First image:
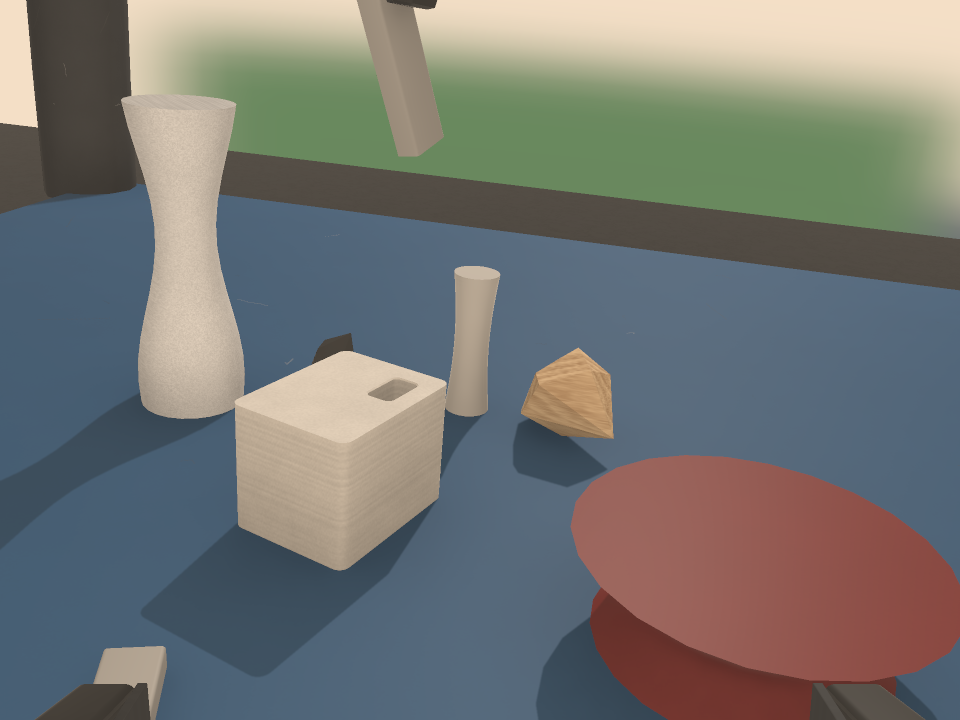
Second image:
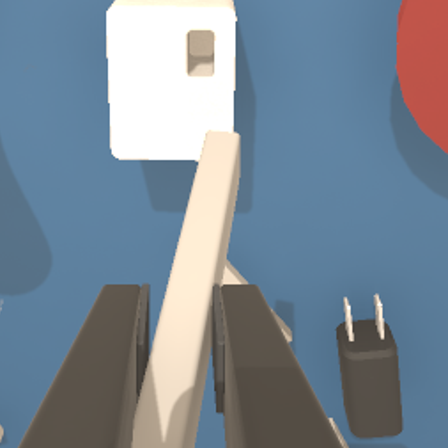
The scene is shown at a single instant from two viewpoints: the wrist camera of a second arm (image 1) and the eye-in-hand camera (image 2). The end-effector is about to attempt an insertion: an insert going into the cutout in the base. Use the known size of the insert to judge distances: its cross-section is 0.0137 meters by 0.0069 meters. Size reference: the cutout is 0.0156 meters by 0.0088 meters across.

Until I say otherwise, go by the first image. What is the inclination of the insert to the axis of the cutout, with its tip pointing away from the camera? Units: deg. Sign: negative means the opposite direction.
9.4
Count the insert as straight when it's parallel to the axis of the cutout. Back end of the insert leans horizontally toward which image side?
Left
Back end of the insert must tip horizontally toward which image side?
Right
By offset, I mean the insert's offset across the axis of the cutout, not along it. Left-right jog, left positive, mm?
5 mm
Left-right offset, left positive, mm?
-5 mm
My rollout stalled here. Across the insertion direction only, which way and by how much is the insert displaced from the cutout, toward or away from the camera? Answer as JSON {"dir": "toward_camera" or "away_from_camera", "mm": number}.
{"dir": "toward_camera", "mm": 3}
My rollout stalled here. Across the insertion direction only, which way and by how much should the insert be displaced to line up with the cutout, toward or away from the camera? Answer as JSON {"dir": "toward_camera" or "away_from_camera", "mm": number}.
{"dir": "away_from_camera", "mm": 3}
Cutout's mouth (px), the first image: [392, 388]
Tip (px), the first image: [421, 146]
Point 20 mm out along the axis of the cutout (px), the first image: [395, 326]
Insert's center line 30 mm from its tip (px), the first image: [392, 31]
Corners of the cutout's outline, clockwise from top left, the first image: [365, 393], [395, 376], [419, 384], [389, 401]
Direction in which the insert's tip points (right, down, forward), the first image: [0.20, 0.82, 0.53]
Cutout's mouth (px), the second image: [200, 54]
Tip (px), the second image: [223, 157]
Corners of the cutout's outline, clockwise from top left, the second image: [186, 30], [214, 30], [214, 78], [186, 77]
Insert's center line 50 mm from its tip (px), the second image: [171, 403]
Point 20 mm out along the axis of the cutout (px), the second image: [199, 74]
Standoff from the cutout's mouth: 73 mm
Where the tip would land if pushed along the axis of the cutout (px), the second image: [218, 55]
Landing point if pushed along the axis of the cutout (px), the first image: [408, 394]
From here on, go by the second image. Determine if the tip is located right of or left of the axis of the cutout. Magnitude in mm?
Right, 6 mm
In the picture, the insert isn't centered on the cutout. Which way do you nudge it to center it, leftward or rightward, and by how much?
Leftward, 6 mm
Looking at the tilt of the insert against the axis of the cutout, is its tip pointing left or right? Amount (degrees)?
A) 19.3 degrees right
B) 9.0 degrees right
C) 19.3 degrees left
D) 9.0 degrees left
B
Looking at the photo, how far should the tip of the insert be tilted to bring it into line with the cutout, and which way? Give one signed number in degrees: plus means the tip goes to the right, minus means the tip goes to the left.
-9.0°
